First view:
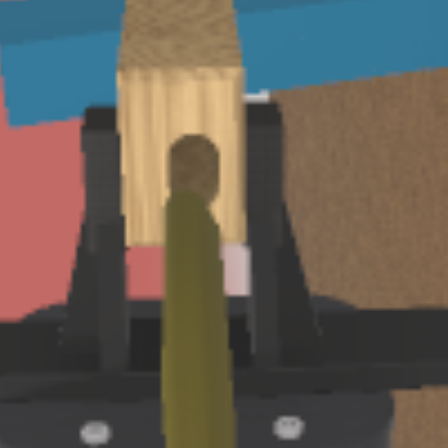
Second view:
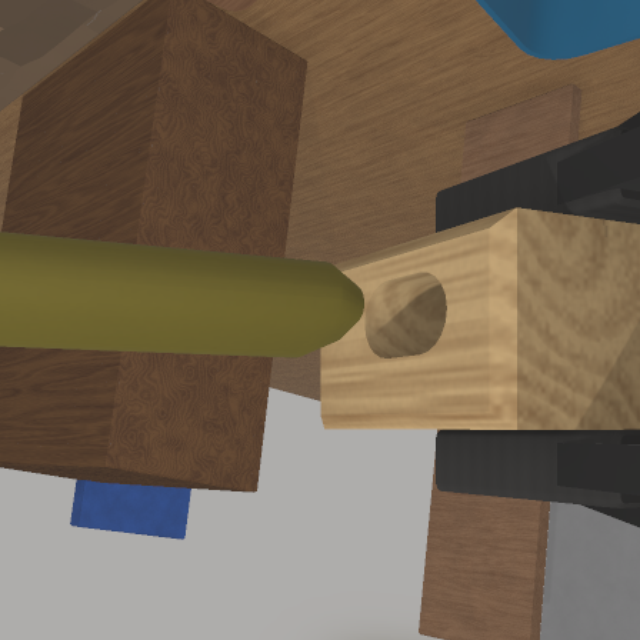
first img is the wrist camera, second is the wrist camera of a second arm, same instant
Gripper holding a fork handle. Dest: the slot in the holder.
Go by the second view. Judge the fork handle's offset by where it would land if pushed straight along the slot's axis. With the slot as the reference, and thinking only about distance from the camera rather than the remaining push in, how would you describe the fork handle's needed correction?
Further from the camera

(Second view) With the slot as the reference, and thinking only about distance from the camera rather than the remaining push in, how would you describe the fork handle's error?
Closer to the camera than the target

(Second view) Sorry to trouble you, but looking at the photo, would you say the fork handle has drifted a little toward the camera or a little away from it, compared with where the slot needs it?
toward

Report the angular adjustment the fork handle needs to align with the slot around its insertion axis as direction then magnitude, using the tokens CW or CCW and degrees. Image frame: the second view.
CW 25

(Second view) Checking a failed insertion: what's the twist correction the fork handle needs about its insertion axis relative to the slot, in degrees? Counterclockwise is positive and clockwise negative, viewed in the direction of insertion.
-25°

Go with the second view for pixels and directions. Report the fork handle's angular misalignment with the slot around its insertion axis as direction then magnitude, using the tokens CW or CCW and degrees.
CCW 25
